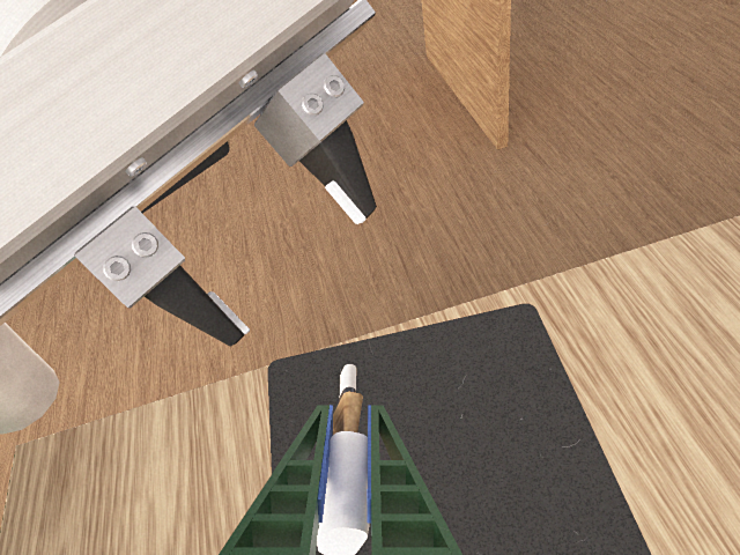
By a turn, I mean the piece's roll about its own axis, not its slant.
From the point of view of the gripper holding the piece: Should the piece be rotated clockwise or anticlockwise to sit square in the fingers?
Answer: anticlockwise
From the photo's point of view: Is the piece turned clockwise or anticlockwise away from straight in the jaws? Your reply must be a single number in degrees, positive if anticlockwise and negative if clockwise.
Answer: -19
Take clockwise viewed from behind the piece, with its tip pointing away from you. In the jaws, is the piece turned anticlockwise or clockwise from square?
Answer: clockwise
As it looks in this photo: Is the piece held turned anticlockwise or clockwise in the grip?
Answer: clockwise
